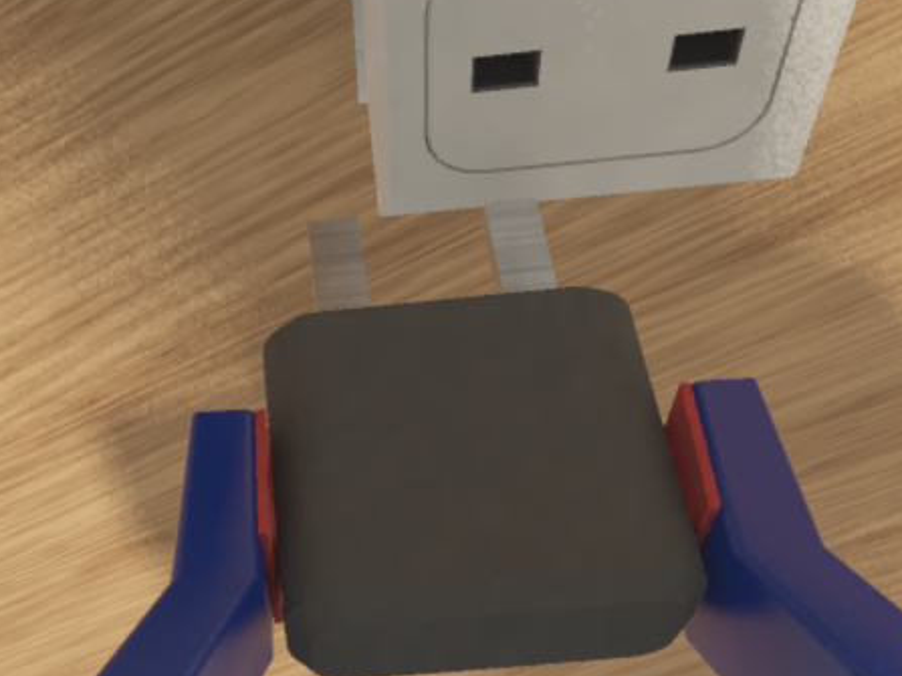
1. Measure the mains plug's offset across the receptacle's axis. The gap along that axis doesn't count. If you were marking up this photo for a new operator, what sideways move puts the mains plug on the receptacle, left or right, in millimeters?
Right, 24.1 mm
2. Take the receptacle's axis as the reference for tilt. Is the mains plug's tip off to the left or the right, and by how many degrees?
The left, 2.4°
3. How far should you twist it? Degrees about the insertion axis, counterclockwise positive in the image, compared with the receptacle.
+2.0
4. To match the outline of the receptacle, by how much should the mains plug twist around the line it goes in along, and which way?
Anticlockwise, 2.0°.
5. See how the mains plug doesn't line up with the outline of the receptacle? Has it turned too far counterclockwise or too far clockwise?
clockwise
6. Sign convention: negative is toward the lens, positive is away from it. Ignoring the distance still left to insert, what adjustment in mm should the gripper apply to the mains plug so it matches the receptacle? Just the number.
-15.3
